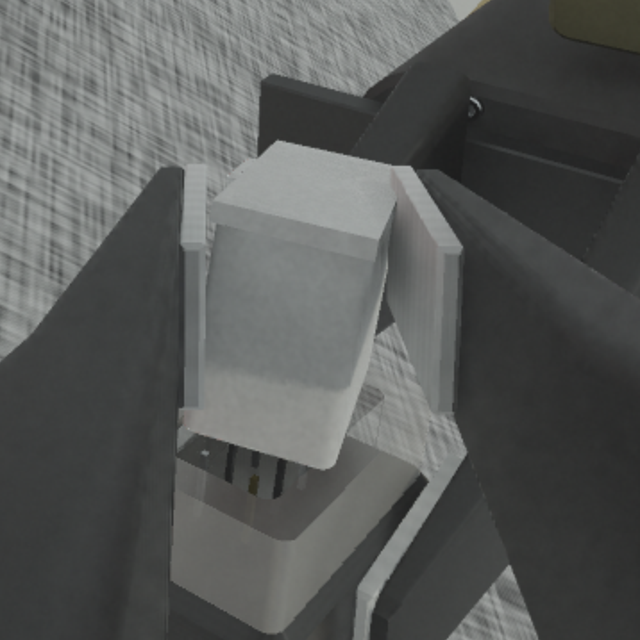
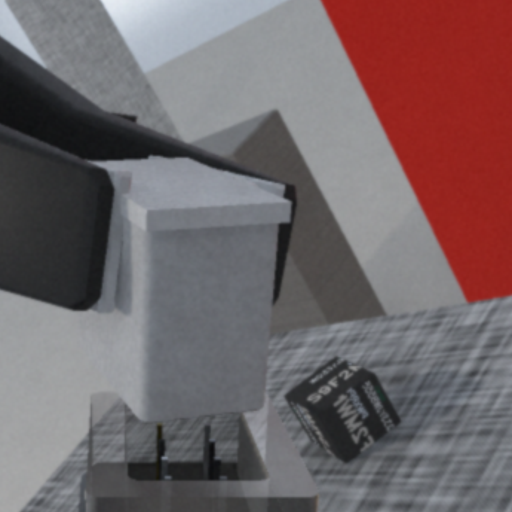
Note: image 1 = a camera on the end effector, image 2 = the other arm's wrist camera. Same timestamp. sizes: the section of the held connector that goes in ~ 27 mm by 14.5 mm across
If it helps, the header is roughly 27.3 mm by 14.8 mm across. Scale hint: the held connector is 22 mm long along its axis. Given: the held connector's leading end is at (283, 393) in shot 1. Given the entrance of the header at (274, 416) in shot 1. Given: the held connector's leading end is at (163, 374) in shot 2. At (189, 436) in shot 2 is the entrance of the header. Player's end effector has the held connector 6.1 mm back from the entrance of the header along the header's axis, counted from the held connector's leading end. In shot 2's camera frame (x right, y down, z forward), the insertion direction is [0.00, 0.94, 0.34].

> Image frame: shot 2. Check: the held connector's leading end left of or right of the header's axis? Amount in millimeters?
left, 3.2 mm
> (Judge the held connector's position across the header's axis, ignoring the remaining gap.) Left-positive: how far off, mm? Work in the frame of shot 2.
3.2 mm
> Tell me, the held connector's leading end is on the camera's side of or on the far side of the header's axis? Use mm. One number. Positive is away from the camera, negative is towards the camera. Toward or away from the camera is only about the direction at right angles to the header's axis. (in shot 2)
+4.6
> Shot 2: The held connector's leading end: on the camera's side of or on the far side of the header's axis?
far side
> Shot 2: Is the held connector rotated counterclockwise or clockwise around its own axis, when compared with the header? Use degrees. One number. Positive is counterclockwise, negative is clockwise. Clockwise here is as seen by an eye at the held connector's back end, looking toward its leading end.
+17
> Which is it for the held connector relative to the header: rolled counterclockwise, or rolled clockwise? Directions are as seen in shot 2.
counterclockwise
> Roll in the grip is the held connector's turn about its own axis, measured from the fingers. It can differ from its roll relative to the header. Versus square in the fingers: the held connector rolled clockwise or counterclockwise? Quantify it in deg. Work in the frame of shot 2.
clockwise, 15°
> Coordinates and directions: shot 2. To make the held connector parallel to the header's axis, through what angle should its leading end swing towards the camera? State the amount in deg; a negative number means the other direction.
+5
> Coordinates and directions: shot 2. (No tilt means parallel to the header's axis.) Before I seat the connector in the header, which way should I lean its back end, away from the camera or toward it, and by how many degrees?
Away from the camera, by 5 degrees.
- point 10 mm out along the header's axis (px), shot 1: (286, 332)
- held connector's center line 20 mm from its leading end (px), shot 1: (316, 206)
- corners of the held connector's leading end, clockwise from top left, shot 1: (245, 329), (370, 362), (331, 474), (178, 429)
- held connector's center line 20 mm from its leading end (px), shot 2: (168, 203)
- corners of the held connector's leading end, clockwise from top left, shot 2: (75, 343), (180, 333), (268, 410), (141, 425)
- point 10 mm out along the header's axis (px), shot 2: (192, 352)
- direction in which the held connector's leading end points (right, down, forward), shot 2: [-0.01, 0.91, 0.42]
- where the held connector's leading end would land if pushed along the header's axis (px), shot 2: (162, 423)
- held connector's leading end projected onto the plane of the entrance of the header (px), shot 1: (275, 446)
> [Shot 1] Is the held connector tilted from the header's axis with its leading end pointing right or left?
left
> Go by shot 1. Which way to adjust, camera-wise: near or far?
Far.
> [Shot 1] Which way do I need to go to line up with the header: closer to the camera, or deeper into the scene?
Deeper into the scene.
